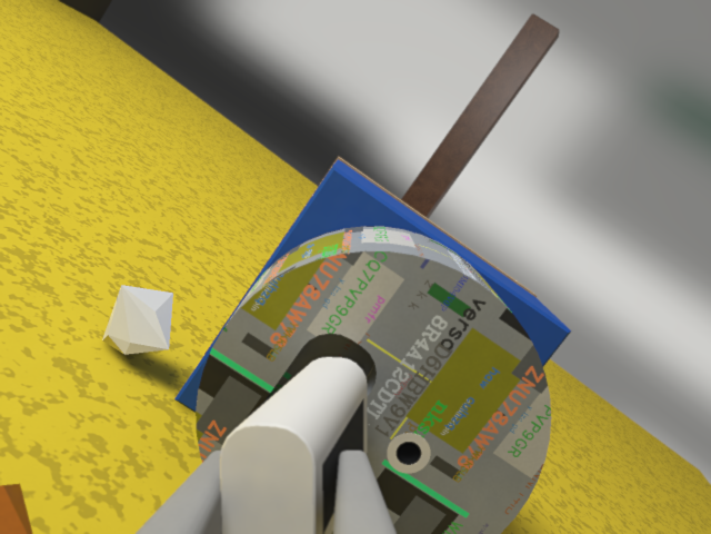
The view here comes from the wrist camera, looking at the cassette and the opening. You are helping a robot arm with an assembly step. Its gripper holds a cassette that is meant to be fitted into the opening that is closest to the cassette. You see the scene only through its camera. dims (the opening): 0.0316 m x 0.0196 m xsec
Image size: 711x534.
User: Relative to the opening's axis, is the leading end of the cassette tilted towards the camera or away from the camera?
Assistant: away
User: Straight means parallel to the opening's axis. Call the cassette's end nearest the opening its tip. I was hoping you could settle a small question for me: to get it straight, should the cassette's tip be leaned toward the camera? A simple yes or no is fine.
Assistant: Yes
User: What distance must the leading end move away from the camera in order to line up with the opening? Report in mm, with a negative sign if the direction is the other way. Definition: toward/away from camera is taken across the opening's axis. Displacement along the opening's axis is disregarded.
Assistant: -2.7
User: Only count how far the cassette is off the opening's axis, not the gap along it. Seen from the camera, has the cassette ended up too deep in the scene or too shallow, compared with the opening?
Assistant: Too deep
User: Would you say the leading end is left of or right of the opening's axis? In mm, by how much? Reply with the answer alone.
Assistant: 4.3 mm right
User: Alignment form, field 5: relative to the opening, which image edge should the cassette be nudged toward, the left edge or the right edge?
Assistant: Left edge
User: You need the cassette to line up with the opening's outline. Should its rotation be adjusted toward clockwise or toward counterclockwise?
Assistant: It should be adjusted toward clockwise.
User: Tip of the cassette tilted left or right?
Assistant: Right
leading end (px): (334, 415)
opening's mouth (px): (318, 394)
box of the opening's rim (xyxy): [262, 333, 375, 453]
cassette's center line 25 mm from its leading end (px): (307, 453)
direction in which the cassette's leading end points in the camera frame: [0.17, -0.06, 0.98]
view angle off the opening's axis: 23.0 degrees
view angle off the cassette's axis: 20.9 degrees
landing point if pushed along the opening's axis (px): (335, 407)
